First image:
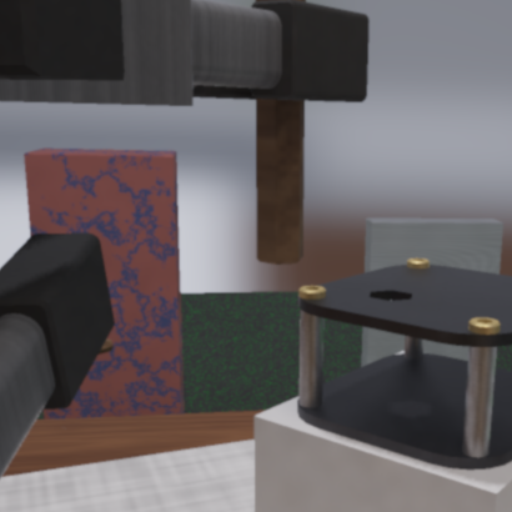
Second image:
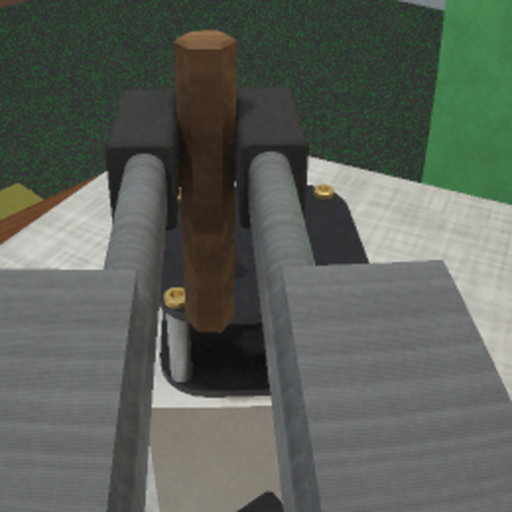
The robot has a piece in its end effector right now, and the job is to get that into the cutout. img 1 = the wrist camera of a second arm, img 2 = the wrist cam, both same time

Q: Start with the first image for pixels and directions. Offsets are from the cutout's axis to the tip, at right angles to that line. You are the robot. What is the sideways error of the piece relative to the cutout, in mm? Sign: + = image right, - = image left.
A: -21.7 mm

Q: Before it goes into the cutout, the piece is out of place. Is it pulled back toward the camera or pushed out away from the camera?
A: Pulled back
